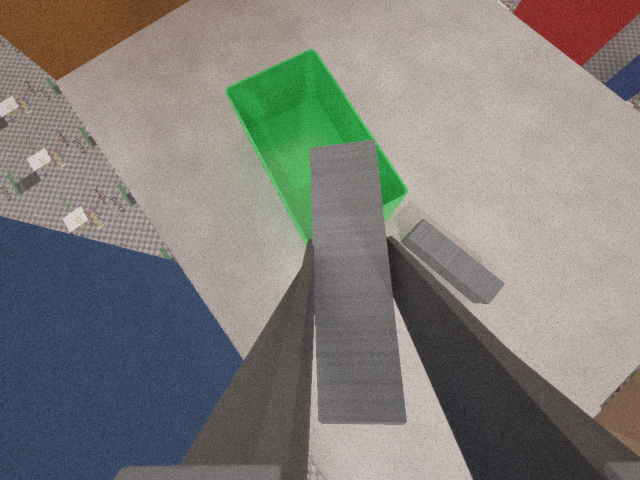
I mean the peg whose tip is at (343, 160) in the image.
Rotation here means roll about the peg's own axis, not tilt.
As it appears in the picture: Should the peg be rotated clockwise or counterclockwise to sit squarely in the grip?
clockwise
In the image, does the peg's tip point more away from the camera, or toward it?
away
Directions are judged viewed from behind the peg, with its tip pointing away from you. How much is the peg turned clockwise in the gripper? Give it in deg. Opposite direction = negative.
-7
